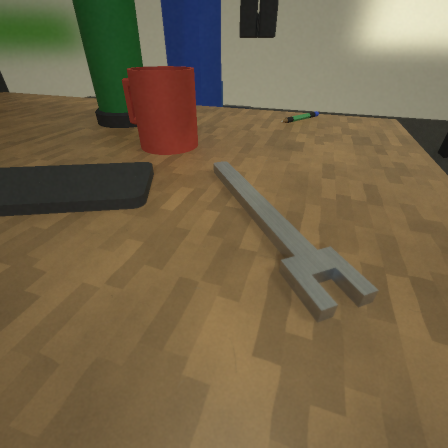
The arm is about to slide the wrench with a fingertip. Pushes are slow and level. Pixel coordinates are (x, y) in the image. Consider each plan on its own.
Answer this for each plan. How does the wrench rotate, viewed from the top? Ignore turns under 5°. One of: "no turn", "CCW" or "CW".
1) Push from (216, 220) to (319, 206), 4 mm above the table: CW
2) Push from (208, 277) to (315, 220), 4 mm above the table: CCW
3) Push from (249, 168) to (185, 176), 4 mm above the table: CCW
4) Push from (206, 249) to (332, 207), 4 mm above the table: CCW
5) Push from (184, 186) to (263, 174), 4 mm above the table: CW
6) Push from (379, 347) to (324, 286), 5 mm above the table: no turn
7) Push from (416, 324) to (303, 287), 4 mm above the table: CW
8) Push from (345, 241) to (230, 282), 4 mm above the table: CW
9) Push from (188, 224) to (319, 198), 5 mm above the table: CW
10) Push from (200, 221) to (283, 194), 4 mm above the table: CW
